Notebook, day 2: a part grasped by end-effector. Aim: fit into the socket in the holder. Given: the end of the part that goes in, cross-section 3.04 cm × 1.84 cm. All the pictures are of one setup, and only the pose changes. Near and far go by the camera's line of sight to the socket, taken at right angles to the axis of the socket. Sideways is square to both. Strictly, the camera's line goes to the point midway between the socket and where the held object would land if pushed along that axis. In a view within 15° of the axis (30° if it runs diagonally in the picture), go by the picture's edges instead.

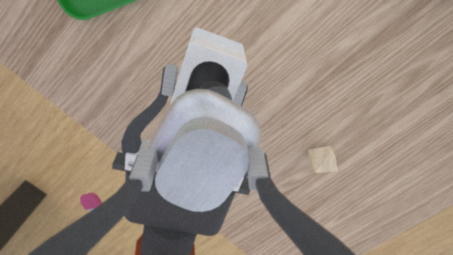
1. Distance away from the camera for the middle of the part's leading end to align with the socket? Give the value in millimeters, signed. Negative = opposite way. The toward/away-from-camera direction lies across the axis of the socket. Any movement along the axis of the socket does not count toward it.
-5

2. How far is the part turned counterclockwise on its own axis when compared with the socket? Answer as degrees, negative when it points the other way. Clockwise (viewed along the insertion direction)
-11

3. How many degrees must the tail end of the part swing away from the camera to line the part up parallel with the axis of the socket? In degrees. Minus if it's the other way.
0

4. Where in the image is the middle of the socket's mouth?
[206, 89]

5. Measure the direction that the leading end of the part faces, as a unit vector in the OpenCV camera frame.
[-0.01, -0.50, 0.87]

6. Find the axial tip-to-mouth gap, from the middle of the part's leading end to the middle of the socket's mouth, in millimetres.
8

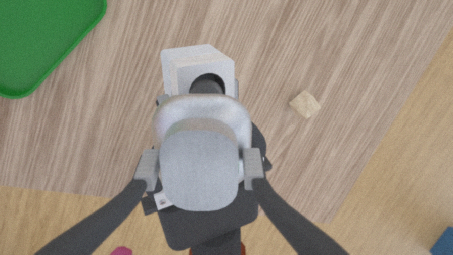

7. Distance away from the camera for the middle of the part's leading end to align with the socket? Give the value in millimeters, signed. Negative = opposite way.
3

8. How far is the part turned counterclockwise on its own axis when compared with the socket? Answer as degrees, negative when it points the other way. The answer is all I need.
-1

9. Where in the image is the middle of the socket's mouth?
[207, 101]

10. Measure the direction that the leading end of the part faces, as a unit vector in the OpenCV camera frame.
[-0.01, -0.50, 0.87]

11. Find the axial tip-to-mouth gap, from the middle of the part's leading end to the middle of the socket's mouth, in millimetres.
6
